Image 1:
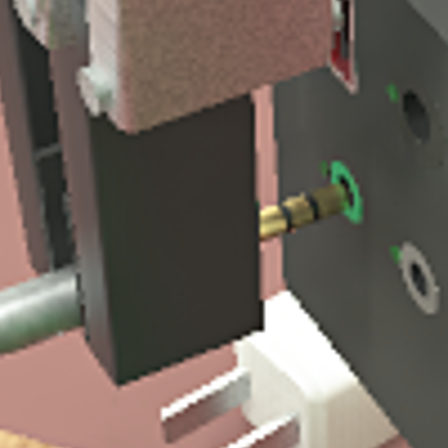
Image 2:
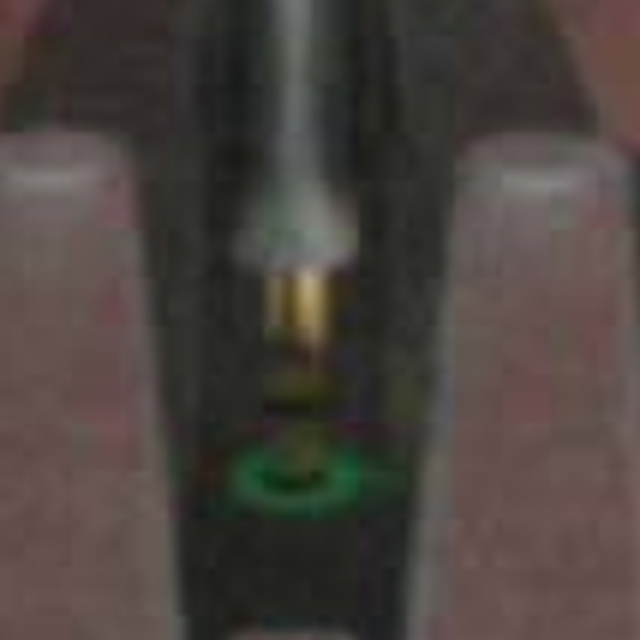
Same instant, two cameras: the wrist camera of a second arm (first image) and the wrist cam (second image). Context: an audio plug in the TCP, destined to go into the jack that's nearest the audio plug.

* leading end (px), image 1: (345,195)
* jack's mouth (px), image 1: (346,192)
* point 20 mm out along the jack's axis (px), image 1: (193,249)
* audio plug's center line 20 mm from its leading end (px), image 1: (192,252)
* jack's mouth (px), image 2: (294,477)
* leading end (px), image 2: (294,471)
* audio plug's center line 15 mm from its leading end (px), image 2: (295,229)
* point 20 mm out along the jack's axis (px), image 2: (295,152)
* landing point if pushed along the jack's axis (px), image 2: (294,473)
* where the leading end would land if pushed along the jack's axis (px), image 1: (346,194)
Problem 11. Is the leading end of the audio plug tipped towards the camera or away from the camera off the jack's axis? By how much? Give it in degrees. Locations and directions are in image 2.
0°
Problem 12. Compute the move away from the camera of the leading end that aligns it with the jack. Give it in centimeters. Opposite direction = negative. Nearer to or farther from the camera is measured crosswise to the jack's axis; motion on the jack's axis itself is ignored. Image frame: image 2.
-0.04
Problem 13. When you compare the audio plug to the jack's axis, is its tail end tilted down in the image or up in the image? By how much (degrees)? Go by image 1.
0°
